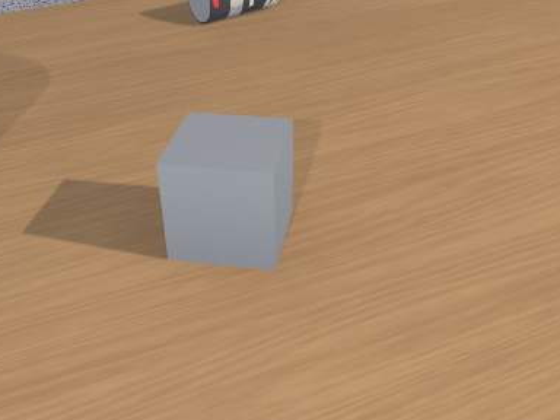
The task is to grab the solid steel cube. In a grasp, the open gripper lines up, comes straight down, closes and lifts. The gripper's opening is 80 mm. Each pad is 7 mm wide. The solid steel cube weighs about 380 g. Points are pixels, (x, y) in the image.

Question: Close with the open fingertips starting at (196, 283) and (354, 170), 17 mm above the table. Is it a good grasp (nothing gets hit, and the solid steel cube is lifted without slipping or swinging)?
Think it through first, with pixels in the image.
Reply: Way in: clear.
The fingers overlap it by 20 mm from their tips.
They meet a corner or a slope.
That's too steep for friction to hold.
Answer: No
